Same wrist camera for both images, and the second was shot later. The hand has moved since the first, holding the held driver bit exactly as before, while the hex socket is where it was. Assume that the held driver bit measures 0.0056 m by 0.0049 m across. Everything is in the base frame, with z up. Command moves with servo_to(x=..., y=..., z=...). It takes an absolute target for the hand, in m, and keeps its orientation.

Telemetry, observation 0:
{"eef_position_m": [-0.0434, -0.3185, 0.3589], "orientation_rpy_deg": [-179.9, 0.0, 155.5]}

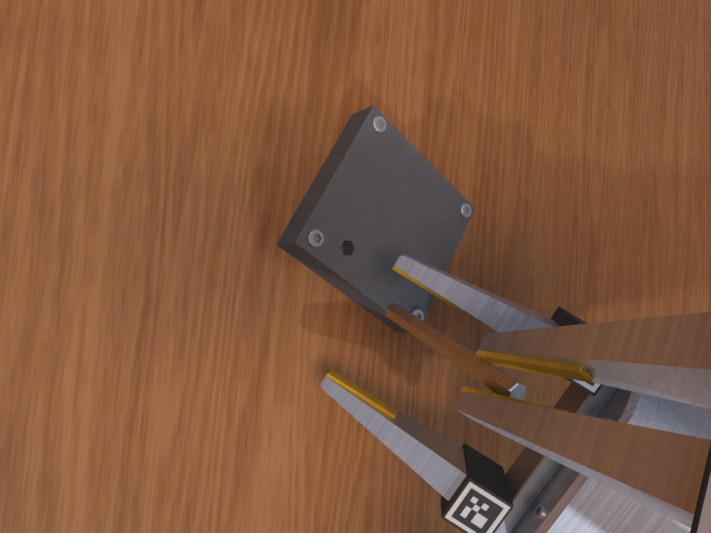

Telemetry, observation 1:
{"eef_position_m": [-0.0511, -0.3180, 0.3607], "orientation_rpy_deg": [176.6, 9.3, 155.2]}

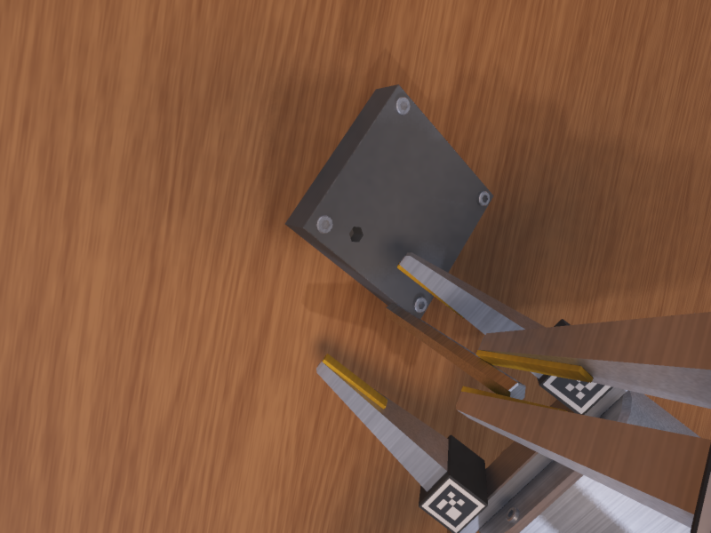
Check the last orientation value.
[176.6, 9.3, 155.2]
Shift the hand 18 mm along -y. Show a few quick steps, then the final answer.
Now at [-0.0511, -0.3180, 0.3607]
Move by [0.0000, -0.0180, 0.0000]
x: -0.0511 + 0.0000 = -0.0511
y: -0.3180 - 0.0180 = -0.3360
z: 0.3607 + 0.0000 = 0.3607
Answer: servo_to(x=-0.0511, y=-0.3360, z=0.3607)
